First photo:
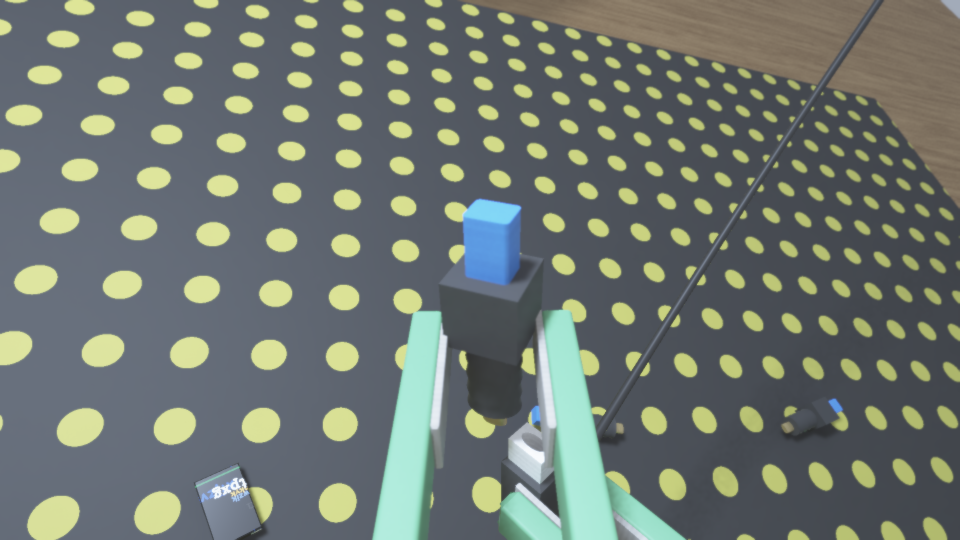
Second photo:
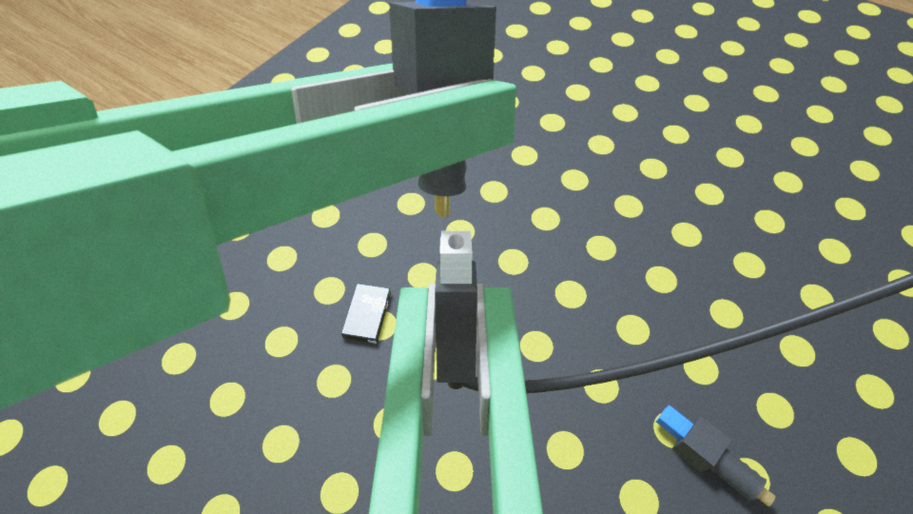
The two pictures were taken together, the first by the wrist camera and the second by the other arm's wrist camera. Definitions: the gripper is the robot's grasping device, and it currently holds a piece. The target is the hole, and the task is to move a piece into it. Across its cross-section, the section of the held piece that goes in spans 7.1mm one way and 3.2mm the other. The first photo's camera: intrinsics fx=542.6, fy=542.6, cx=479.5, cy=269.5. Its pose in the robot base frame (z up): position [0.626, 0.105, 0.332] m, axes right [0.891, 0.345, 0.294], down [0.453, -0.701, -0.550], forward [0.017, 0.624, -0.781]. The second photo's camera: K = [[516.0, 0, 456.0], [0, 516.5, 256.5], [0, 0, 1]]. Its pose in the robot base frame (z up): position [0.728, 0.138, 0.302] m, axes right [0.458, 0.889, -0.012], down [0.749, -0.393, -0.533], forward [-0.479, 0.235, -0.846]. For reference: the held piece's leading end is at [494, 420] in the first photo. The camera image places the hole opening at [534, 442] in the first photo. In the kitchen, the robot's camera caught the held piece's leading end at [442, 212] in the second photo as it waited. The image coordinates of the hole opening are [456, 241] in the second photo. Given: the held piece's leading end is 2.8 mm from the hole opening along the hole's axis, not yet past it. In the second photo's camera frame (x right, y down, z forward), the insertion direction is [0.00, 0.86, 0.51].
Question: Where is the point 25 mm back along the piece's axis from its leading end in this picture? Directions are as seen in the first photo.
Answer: [493, 353]
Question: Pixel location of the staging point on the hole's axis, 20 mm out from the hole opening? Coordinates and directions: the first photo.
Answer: [536, 390]
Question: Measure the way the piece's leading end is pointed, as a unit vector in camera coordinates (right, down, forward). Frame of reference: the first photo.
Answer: [0.02, 0.83, 0.55]
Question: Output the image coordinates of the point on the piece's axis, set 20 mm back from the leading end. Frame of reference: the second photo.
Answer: [441, 139]
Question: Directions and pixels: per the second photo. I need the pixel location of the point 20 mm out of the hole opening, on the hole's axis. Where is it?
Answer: [456, 165]
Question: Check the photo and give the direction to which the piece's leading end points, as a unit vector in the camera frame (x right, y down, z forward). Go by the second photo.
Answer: [-0.01, 0.87, 0.50]
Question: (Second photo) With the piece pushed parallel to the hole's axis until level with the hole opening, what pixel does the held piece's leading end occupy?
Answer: [442, 221]
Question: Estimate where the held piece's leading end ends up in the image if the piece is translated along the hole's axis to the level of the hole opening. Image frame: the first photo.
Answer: [494, 427]
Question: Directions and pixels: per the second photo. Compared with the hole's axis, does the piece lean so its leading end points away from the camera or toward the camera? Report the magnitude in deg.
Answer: 1 degree toward
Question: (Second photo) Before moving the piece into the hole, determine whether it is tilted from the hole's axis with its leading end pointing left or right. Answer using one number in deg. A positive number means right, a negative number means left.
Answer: 0
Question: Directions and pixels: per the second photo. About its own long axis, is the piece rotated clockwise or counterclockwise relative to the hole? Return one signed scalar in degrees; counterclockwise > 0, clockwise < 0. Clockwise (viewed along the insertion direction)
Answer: 22
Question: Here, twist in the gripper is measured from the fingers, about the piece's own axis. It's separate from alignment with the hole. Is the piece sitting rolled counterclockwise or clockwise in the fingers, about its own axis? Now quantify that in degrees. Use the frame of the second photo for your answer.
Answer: 22 degrees clockwise
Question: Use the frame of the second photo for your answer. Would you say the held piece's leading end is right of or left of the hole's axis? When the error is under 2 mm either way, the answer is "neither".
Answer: left
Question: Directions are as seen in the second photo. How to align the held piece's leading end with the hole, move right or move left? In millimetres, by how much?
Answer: 4 mm right
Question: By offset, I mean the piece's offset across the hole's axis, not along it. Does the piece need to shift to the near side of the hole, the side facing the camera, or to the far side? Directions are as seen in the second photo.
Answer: near
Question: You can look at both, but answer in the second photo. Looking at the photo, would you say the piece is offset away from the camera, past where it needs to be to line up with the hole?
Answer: Yes
